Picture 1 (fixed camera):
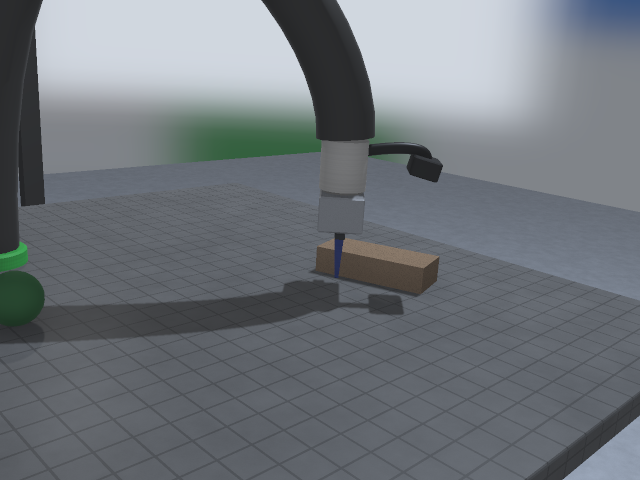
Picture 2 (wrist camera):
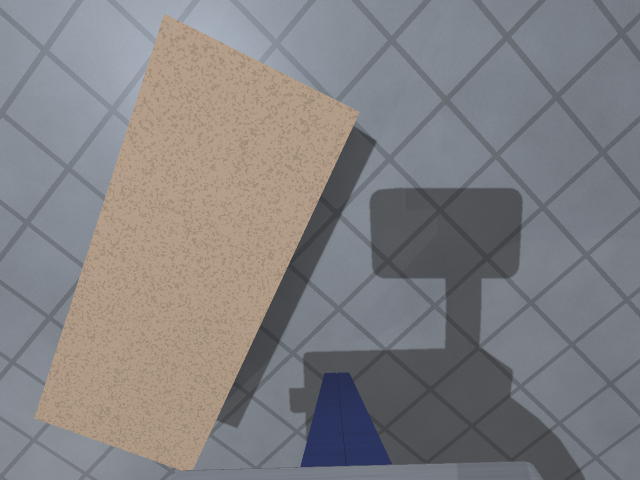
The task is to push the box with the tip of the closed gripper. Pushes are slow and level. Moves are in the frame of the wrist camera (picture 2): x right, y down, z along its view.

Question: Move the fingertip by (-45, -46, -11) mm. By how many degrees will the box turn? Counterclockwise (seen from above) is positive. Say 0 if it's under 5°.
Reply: 0
